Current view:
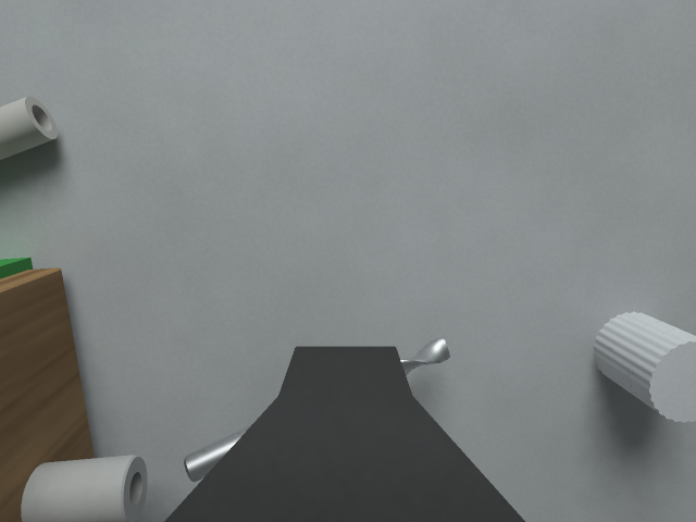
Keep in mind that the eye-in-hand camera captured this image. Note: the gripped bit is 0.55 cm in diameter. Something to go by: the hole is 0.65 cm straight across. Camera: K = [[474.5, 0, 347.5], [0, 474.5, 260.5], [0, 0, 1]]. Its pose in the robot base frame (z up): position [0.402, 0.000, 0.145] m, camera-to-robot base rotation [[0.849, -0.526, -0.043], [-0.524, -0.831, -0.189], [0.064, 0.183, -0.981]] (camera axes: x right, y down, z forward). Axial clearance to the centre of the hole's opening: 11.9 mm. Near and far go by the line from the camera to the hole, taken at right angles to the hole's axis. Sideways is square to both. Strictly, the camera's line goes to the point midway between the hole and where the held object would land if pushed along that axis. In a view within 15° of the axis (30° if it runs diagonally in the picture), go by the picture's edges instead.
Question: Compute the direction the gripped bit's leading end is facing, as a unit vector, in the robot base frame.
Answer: [-0.94, 0.22, 0.26]
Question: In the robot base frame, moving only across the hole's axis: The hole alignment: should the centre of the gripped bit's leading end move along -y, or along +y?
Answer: -y
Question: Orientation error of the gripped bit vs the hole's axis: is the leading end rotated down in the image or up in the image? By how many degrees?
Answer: Down, 20°
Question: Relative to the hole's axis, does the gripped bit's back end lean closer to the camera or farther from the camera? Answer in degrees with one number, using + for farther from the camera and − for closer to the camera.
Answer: +5
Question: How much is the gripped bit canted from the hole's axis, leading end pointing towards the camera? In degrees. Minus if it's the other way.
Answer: +5
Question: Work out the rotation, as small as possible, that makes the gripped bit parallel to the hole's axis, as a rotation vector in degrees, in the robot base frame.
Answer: [-7, -13, -15]
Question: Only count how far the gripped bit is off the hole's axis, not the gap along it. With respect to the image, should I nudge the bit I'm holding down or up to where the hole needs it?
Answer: down
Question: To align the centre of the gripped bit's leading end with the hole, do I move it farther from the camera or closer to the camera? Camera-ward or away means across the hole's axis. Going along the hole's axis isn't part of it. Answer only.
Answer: Farther
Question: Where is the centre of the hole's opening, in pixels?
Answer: [136, 488]
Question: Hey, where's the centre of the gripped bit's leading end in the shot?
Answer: [187, 469]
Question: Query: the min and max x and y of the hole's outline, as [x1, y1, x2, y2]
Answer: [129, 471, 142, 506]
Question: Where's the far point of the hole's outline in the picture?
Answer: [142, 488]
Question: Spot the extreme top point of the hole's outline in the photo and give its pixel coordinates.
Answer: [137, 471]
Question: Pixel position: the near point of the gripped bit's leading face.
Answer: [185, 469]
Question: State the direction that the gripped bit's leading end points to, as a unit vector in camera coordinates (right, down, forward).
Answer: [-0.90, 0.36, -0.25]
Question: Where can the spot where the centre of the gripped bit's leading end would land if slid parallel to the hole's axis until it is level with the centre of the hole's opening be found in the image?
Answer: [127, 475]
